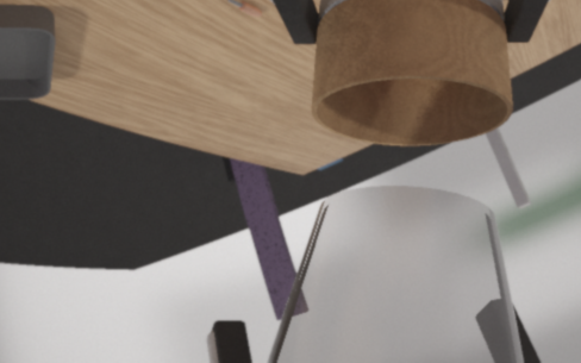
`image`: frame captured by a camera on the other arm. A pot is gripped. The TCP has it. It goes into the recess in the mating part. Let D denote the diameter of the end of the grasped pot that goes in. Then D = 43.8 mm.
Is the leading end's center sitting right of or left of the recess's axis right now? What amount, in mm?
1.4 mm left
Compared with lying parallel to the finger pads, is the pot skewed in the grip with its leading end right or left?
Right
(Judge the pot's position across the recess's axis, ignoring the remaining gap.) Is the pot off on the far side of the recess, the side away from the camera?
Yes
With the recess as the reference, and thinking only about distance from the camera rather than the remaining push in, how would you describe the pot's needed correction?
Closer to the camera
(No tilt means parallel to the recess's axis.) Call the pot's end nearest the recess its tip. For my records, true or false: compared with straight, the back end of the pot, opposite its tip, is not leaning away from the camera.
True
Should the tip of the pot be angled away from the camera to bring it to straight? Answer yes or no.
no
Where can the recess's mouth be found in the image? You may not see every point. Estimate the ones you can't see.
(412, 116)
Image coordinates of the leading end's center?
(406, 219)
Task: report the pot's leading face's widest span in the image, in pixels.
176
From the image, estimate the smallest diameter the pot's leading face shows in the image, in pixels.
58
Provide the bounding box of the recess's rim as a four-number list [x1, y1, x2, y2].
[316, 78, 507, 144]
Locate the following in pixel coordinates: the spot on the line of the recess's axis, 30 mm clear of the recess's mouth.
(412, 230)
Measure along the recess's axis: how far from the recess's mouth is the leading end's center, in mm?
26.8 mm
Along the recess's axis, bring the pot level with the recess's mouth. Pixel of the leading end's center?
(406, 119)
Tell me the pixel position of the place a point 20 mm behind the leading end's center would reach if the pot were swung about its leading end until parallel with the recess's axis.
(406, 298)
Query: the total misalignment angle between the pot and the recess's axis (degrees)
10
